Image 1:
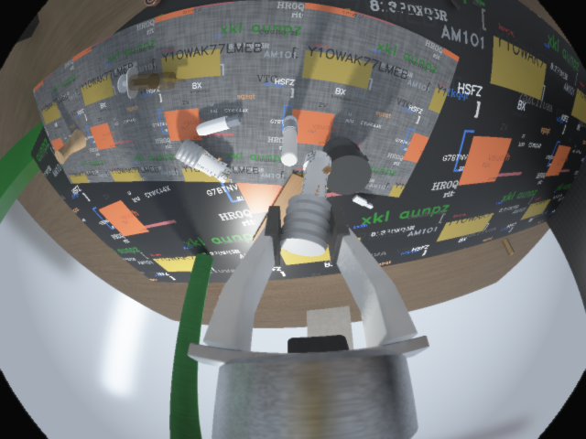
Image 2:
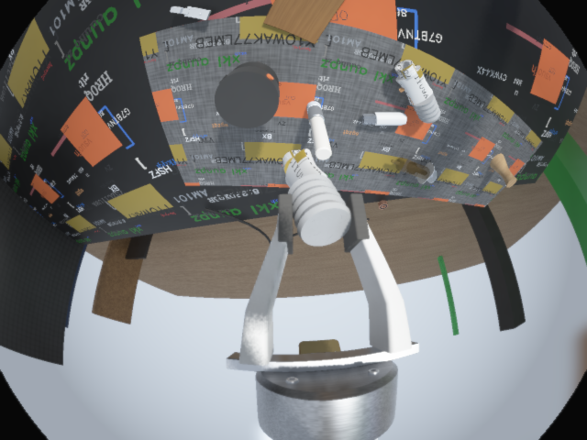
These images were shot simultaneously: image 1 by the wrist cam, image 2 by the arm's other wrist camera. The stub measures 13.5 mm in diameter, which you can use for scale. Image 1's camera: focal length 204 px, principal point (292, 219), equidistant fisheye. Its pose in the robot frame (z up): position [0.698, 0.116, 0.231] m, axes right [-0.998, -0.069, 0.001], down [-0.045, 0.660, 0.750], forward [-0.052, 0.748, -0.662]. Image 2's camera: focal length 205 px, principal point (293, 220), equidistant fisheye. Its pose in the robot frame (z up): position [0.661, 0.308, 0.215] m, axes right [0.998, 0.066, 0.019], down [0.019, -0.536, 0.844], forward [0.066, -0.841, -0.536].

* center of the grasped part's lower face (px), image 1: (318, 159)
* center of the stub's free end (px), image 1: (289, 159)
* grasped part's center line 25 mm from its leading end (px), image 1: (314, 183)
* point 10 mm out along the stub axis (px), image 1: (289, 166)
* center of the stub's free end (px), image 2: (323, 154)
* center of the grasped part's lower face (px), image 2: (295, 161)
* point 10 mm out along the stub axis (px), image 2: (325, 162)
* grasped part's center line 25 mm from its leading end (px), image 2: (302, 177)
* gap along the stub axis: 4.8 mm
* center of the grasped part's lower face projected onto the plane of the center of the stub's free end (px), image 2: (294, 157)
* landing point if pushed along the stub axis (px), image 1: (317, 156)
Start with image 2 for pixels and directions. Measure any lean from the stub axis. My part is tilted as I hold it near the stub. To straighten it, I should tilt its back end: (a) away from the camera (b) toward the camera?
a
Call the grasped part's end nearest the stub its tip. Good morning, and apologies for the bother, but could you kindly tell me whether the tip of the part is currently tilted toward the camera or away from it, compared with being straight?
Away
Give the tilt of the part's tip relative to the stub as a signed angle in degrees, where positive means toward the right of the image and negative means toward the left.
-13°
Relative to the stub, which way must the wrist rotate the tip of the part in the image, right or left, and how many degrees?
Right, 13 degrees
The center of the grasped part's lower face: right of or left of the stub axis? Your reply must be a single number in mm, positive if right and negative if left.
-23.3
